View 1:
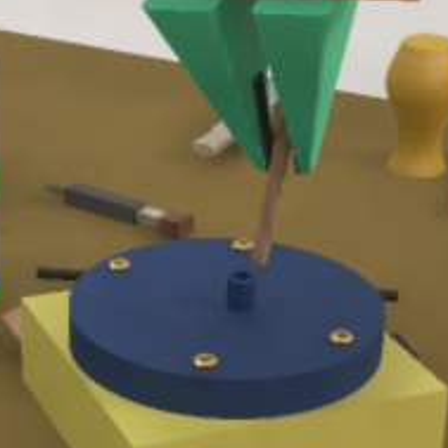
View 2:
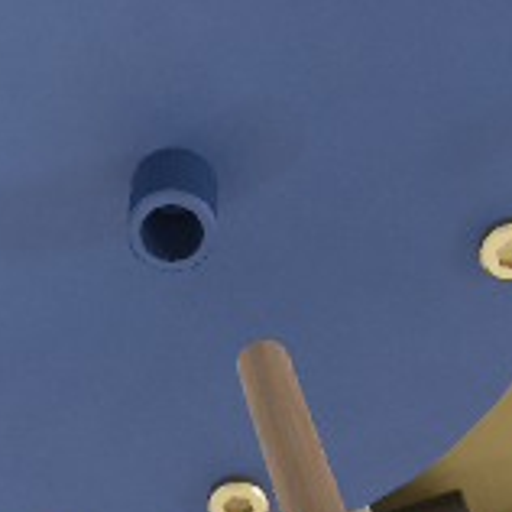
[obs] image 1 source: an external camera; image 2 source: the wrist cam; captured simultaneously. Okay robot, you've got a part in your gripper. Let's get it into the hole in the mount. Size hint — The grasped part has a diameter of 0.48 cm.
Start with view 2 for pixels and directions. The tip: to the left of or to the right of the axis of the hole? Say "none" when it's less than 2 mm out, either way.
right
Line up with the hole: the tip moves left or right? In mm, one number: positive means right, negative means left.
-8
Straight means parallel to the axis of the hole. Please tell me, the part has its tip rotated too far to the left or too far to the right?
Too far to the left.
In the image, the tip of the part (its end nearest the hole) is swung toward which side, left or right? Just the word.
left
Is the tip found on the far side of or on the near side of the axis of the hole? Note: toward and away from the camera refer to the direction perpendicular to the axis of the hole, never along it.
far side
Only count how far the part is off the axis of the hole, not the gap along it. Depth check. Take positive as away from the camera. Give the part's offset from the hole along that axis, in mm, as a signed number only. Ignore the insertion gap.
+8
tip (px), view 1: (258, 262)
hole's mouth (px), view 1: (242, 275)
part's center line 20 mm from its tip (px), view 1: (270, 202)
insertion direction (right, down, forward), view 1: [0.02, 0.89, 0.46]
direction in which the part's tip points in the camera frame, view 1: [-0.10, 0.85, 0.52]
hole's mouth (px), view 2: (171, 233)
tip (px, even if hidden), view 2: (260, 357)
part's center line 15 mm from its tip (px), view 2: (292, 452)
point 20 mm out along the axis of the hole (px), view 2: (165, 343)
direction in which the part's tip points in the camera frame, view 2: [-0.23, -0.38, 0.89]
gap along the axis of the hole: 9 mm
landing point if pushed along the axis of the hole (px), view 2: (257, 306)
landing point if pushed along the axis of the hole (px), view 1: (256, 291)
